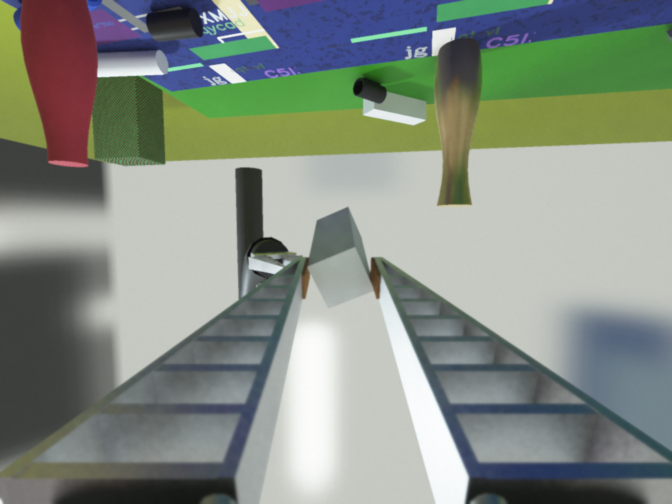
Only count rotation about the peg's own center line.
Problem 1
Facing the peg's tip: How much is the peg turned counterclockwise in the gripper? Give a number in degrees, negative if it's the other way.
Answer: -24

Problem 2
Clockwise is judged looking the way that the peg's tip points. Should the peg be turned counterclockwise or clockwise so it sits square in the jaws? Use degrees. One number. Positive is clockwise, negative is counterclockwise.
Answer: +24

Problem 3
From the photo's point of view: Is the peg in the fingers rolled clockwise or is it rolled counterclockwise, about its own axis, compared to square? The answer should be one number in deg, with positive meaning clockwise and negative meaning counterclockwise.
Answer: -24

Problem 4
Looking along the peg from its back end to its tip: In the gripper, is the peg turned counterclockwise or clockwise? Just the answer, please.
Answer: Counterclockwise
